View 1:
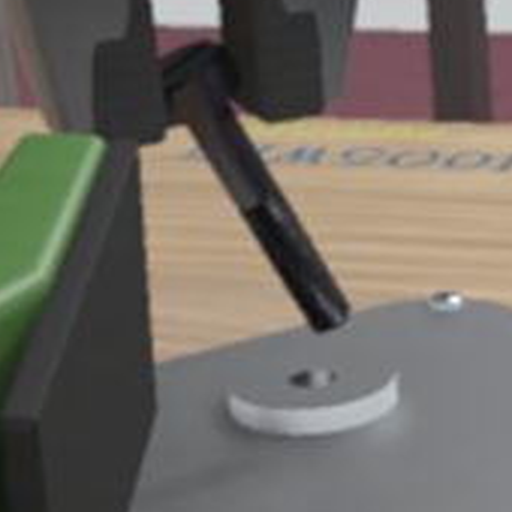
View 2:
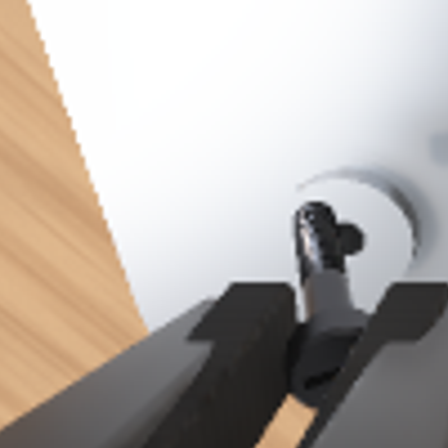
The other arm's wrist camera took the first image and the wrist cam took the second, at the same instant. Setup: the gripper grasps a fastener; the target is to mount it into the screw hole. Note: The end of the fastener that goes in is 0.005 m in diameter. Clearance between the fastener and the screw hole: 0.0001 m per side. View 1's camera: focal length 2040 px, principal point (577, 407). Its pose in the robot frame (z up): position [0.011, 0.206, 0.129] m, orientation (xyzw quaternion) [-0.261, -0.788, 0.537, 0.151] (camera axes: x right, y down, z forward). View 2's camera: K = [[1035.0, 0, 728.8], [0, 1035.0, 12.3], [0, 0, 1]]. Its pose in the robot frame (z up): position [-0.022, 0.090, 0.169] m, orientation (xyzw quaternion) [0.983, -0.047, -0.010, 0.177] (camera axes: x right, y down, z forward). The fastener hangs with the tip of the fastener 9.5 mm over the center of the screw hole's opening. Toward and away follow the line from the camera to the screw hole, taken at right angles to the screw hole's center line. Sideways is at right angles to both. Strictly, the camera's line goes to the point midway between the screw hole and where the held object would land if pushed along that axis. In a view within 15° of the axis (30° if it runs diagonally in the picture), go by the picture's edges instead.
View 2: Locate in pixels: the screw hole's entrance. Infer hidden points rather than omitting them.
(346, 238)

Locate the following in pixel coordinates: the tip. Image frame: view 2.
(314, 218)

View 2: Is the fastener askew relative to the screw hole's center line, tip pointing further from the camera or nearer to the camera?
Further

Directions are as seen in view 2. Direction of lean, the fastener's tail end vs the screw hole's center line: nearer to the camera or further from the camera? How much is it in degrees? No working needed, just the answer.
16° nearer

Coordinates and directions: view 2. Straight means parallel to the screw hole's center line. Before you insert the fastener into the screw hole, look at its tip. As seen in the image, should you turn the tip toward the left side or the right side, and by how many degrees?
The right side, 20 degrees

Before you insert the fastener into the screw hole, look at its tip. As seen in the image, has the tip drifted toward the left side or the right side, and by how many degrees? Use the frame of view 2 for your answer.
The left side, 20 degrees

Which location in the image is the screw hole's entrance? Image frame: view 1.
(312, 378)

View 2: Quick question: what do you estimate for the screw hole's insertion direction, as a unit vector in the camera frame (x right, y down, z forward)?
[0.00, -0.35, 0.94]

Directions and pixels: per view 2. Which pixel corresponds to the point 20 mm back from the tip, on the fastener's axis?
(328, 307)

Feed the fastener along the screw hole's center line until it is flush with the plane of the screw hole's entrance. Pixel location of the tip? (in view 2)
(341, 179)

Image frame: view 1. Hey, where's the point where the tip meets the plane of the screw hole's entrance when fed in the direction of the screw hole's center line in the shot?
(340, 405)

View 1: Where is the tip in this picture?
(332, 320)

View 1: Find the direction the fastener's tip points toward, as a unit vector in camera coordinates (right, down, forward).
[0.40, 0.74, 0.54]

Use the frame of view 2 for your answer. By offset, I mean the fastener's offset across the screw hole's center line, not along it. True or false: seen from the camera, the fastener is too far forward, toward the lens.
True

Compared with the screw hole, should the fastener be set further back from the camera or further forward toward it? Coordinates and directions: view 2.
Further back

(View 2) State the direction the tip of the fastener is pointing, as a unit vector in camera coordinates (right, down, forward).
[-0.42, -0.30, 0.86]

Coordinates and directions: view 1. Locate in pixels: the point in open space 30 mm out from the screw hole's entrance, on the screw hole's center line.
(285, 107)

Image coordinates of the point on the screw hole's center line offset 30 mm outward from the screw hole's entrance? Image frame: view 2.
(248, 393)

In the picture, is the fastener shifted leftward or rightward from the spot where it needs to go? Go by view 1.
It's shifted rightward.
